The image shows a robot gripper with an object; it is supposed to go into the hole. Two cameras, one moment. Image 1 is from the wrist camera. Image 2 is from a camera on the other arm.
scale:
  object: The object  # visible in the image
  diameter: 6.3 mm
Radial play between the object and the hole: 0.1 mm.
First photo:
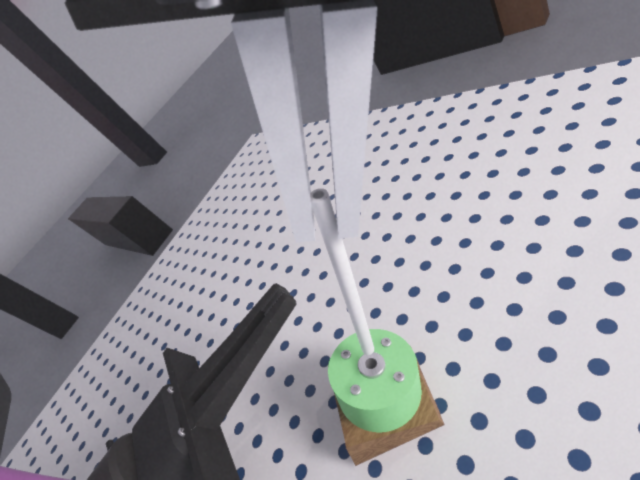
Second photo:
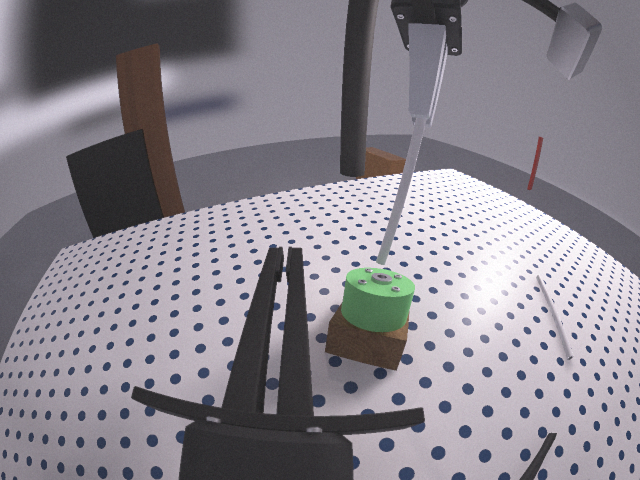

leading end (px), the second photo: (380, 262)
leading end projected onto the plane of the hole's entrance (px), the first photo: (370, 358)
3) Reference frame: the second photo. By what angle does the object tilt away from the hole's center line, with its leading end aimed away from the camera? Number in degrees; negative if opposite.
1
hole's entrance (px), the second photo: (382, 276)
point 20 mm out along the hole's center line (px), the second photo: (387, 247)
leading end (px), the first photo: (367, 349)
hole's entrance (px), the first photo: (371, 363)
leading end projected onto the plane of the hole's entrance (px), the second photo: (378, 275)
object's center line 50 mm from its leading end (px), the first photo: (351, 297)
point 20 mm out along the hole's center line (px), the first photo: (364, 341)
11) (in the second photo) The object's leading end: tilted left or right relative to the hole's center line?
left
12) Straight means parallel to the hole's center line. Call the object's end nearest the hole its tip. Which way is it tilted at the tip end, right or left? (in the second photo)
left
